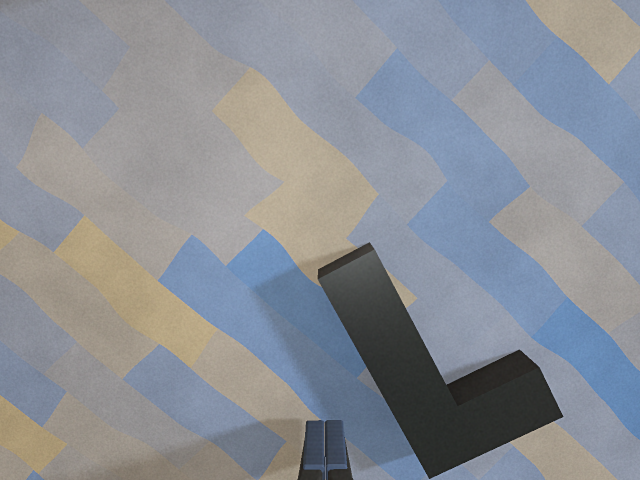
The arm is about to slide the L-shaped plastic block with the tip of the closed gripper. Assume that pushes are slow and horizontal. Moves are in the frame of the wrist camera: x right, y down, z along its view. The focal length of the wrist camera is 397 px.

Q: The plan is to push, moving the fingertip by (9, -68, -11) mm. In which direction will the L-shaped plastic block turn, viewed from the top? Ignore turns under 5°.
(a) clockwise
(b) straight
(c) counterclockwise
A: a

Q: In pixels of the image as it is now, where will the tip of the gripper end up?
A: (348, 278)

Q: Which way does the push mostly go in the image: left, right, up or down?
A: up

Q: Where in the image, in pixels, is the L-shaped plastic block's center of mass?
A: (427, 371)

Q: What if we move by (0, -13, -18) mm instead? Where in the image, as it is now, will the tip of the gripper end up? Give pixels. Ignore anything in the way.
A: (325, 433)
